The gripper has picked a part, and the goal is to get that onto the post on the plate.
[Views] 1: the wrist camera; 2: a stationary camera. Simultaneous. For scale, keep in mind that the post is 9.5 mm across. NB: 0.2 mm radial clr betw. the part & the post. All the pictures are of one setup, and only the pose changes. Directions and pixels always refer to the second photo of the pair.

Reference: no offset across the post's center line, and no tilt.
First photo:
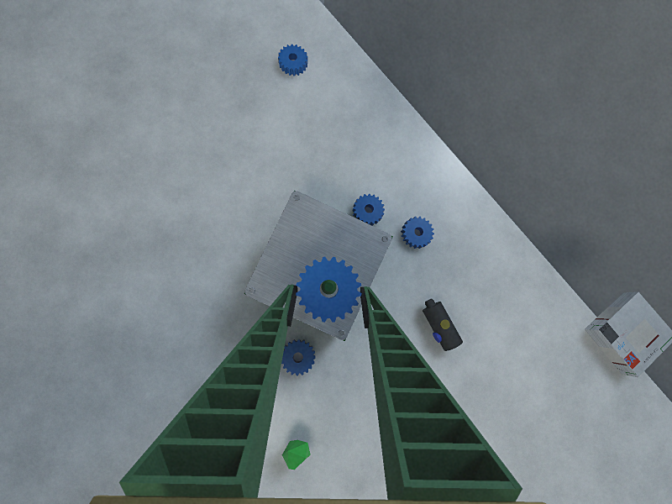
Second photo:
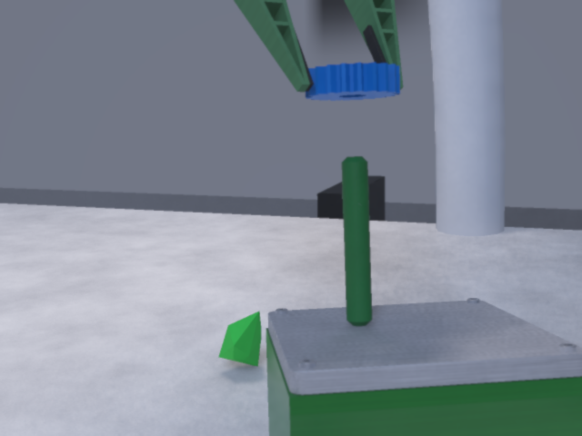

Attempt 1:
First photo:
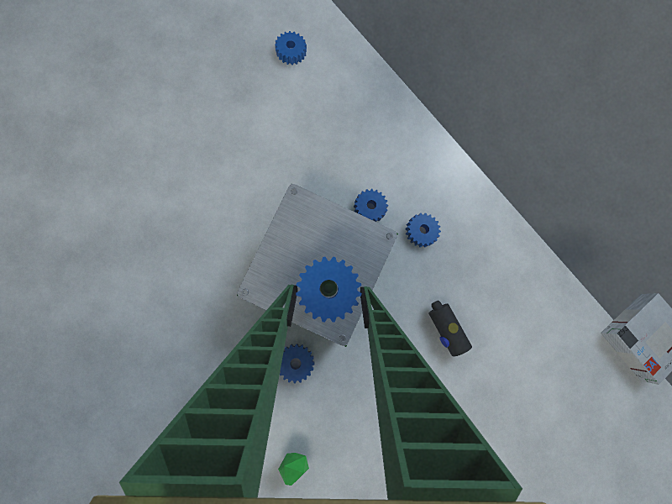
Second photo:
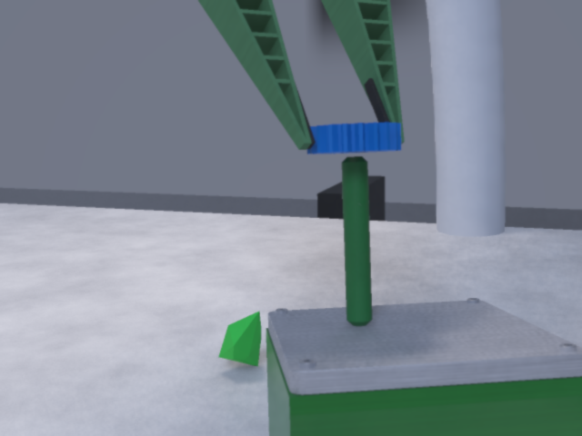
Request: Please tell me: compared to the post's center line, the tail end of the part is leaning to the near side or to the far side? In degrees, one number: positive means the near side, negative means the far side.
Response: 0
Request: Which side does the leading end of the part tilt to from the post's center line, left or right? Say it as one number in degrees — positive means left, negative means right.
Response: 0
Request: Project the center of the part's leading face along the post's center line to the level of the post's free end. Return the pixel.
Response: (354, 156)
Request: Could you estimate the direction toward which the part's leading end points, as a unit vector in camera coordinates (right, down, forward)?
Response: [0.04, 1.00, 0.07]

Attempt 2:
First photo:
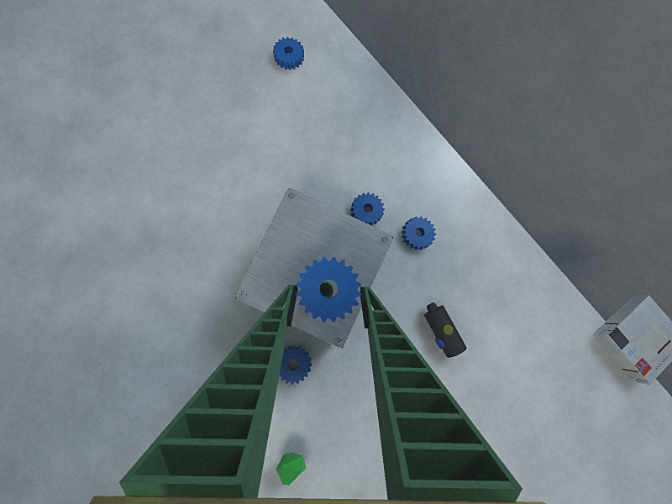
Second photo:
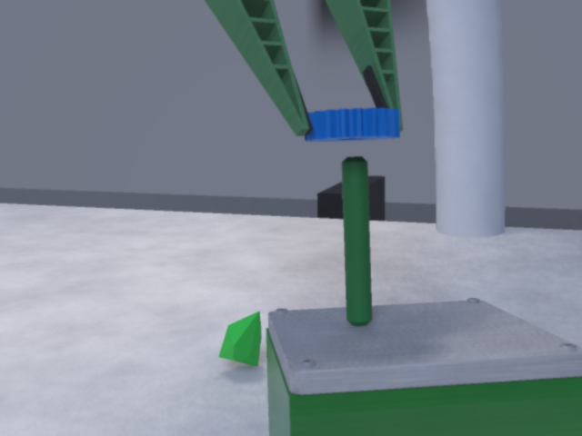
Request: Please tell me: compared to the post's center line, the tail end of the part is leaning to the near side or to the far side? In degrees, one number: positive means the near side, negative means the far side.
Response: 0
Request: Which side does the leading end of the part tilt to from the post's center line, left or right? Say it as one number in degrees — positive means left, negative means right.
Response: 0
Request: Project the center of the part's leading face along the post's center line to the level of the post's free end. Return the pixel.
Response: (352, 156)
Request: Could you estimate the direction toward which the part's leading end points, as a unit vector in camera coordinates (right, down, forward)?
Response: [0.03, 1.00, 0.06]

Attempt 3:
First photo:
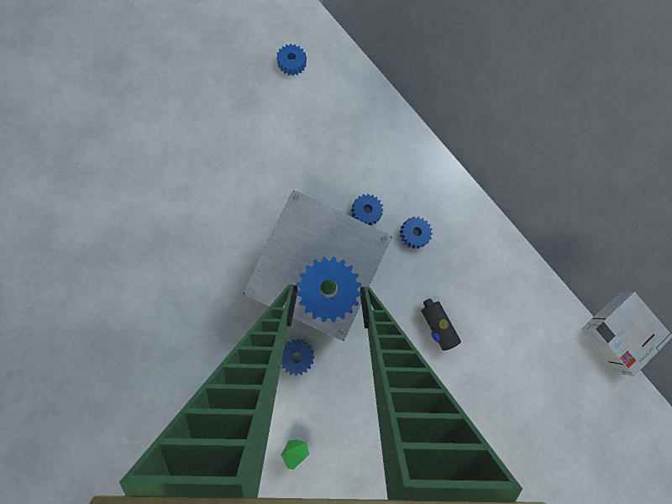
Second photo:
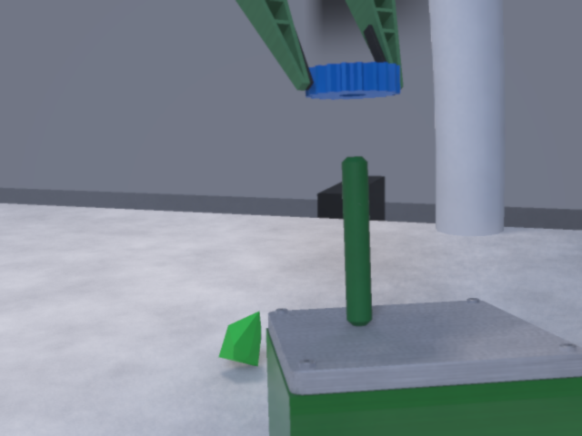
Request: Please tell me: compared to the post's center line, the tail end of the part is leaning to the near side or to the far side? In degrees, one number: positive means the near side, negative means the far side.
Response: 0
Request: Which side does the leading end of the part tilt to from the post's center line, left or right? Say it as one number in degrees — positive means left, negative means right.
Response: 0
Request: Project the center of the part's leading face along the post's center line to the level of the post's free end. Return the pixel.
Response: (354, 156)
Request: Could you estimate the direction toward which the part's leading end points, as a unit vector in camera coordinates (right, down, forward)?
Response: [0.03, 1.00, 0.07]
